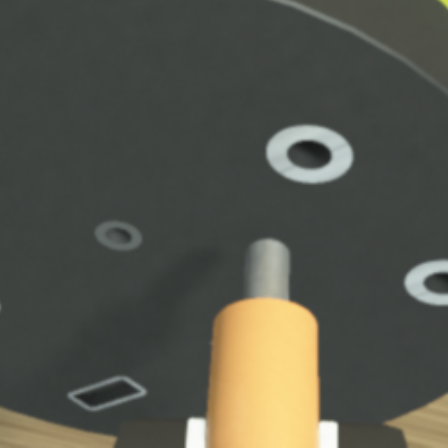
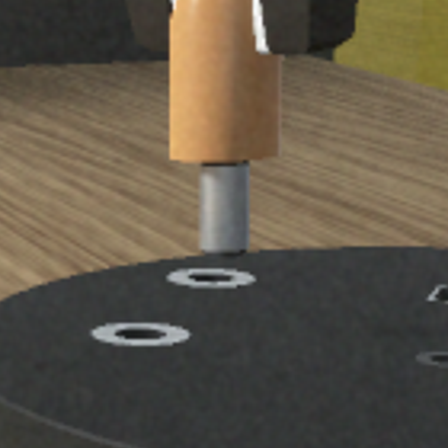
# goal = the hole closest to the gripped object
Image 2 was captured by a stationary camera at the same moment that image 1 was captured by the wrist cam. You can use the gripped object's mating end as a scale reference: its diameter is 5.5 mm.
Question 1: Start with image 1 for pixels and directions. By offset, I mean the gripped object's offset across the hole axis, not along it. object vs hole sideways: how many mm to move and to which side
4.2 mm, right
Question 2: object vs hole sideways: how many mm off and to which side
4.2 mm, left
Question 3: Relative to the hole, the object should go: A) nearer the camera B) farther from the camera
A
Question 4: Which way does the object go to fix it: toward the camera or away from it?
Toward the camera, 8.1 mm.
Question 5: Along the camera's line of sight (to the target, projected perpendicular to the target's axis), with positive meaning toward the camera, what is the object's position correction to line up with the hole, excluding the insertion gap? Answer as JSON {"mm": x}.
{"mm": 8.1}
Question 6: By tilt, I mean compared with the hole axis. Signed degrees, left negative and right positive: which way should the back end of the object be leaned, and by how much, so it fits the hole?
-4.1°
